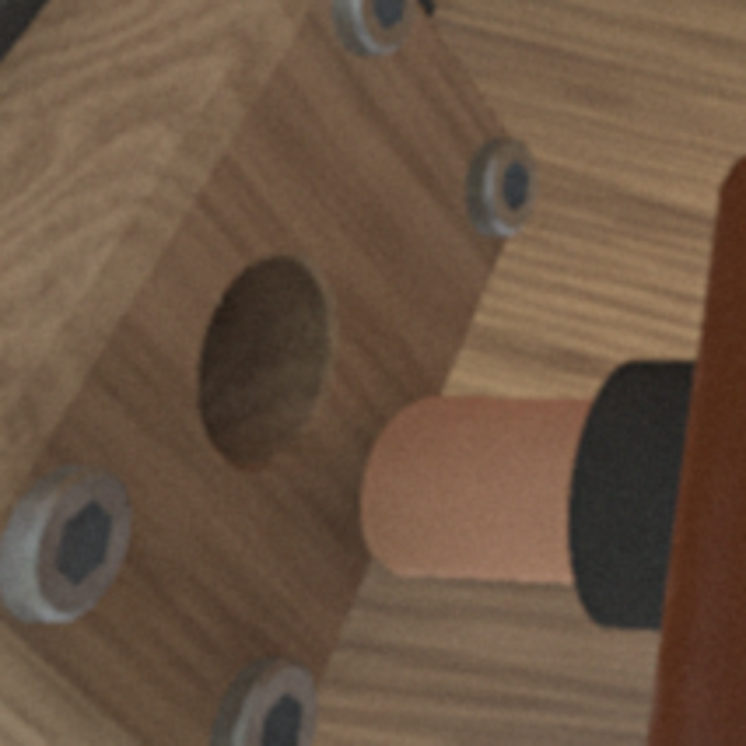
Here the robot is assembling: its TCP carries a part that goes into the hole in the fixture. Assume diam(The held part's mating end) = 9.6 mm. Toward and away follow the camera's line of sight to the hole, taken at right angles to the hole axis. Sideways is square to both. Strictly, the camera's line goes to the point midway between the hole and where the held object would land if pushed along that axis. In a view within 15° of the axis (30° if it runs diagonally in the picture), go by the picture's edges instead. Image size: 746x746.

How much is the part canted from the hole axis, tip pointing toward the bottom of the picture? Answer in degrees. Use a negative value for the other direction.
-1

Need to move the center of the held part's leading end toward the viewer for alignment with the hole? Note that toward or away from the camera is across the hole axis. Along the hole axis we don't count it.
yes

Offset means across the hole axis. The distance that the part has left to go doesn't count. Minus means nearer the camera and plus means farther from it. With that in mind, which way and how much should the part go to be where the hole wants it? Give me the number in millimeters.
-12.0 mm

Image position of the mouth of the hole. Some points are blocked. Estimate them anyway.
[271, 357]

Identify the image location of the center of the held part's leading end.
[402, 483]

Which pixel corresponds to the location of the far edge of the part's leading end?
[439, 480]

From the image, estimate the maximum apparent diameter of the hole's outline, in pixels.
212 px

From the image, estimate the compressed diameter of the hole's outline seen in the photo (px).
126 px

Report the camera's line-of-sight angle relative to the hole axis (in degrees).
49 degrees

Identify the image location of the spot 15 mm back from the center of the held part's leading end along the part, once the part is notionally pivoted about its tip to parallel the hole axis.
[609, 481]

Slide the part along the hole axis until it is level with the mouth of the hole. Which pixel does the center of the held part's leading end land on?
[383, 483]

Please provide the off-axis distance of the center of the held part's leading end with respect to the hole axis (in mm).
13.9 mm
